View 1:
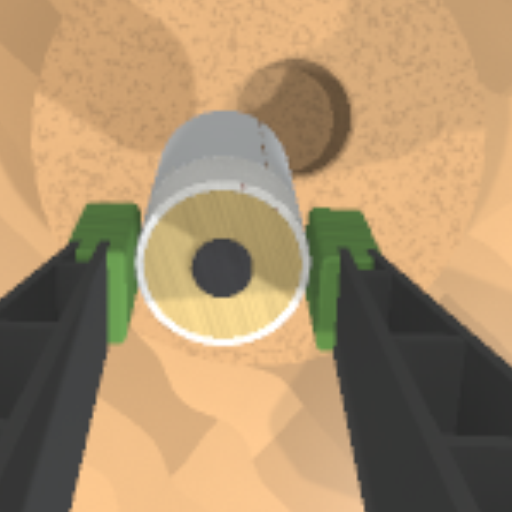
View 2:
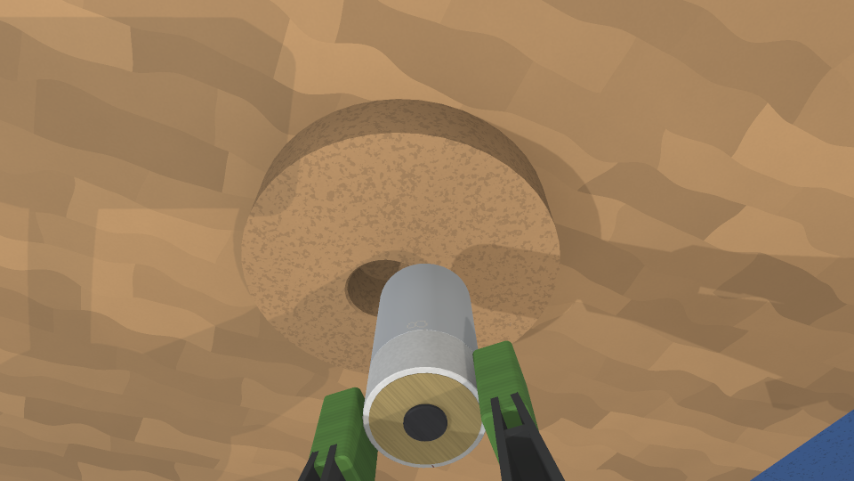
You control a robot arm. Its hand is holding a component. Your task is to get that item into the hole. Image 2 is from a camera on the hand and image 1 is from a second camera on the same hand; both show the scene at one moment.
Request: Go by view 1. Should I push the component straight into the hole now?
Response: Not yet. Swing the component's tail end 5 degrees right and 14 degrees up in the image, pivoting on its leading end. Shift the component 19 mm right and 12 mm up in the image. Then push it straight in.

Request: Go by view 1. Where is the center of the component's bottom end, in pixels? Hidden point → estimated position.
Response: [223, 173]

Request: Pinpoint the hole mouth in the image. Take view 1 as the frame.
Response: [294, 117]

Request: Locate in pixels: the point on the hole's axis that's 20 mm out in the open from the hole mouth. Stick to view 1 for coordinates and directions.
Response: [310, 113]

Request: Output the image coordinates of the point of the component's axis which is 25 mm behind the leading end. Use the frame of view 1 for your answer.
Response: [222, 213]

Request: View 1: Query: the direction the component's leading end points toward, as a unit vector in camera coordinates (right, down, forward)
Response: [0.03, -0.30, 0.95]

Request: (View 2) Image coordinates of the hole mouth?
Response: [386, 291]

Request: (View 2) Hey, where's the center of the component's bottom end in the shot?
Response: [425, 304]

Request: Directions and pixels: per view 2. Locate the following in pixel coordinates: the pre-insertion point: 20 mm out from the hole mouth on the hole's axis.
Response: [383, 335]

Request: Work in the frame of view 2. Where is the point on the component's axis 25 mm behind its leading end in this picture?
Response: [425, 353]

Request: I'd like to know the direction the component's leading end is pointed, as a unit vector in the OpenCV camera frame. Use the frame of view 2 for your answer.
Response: [0.00, -0.39, 0.92]

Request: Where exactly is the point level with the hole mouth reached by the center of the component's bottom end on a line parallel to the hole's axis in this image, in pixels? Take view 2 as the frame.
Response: [424, 250]

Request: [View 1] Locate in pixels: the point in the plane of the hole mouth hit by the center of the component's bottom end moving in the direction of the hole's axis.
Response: [214, 171]

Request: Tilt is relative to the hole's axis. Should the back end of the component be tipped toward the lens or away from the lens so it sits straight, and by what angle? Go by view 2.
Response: Away from the lens, 15°

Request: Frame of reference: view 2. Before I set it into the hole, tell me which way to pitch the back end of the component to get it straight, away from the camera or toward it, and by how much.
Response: Away from the camera by 15°
